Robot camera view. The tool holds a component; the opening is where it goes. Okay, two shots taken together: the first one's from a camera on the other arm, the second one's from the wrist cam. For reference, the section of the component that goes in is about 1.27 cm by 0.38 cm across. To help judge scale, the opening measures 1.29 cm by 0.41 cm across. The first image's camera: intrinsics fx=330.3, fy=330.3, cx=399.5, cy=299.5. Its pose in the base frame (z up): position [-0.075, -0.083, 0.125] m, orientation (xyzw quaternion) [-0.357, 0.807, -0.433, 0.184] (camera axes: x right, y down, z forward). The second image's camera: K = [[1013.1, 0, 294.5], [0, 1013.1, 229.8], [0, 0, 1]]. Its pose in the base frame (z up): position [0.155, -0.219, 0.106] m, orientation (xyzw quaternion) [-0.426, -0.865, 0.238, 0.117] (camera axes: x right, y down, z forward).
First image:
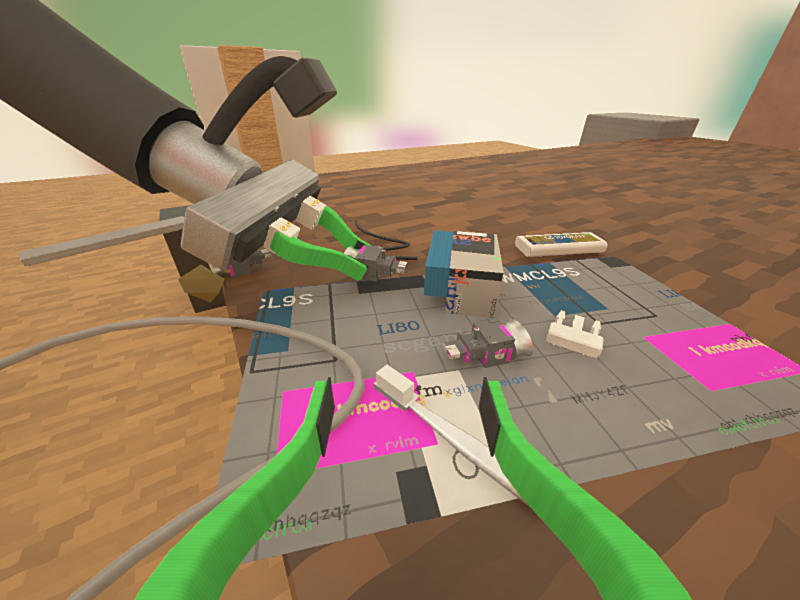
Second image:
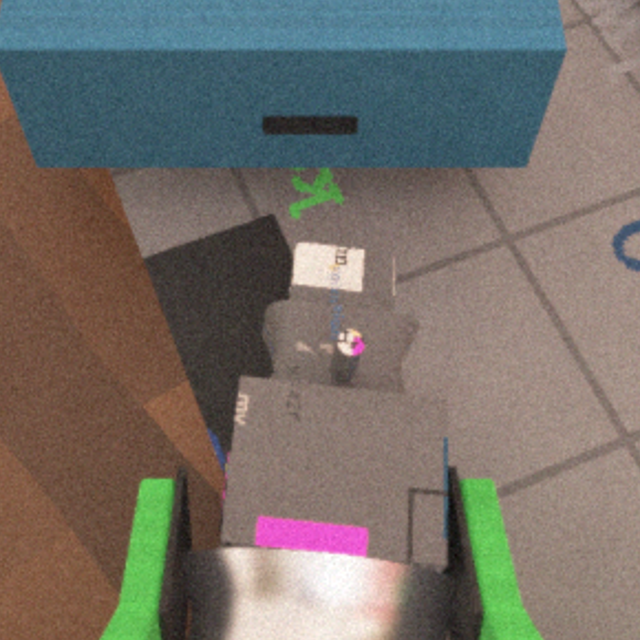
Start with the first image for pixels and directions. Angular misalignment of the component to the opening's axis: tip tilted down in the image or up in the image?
down
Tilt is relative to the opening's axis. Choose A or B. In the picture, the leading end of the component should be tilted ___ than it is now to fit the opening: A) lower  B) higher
B
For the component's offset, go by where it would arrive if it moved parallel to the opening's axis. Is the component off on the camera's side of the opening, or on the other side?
the camera's side
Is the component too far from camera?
No
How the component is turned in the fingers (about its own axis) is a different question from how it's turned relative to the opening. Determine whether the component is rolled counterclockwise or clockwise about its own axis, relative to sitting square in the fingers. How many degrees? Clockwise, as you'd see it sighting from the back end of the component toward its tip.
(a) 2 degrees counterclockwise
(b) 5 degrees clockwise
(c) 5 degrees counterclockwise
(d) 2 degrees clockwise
b
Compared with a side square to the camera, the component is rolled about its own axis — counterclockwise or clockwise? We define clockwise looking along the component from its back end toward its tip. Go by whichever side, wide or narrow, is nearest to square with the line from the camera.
clockwise
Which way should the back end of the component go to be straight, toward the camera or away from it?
Toward the camera, by 4°.
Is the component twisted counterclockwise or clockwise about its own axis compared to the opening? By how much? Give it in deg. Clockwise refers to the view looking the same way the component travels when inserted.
5 degrees clockwise
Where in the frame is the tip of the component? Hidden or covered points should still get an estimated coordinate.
(405, 267)
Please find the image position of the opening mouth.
(428, 265)
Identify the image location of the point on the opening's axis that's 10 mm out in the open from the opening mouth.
(416, 264)
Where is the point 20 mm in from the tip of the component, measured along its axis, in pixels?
(382, 264)
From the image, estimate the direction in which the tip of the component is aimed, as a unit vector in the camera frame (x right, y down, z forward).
[0.97, 0.15, -0.20]
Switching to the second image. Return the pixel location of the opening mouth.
(310, 125)
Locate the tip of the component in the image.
(344, 254)
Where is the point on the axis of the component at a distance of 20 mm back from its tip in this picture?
(334, 402)
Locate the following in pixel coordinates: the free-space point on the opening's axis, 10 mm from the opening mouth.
(310, 187)
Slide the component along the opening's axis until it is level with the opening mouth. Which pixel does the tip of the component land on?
(340, 135)
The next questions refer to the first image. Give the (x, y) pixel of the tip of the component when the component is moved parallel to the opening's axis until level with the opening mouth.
(427, 269)
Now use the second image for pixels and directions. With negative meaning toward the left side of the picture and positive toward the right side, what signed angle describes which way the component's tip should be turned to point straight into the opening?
-5°
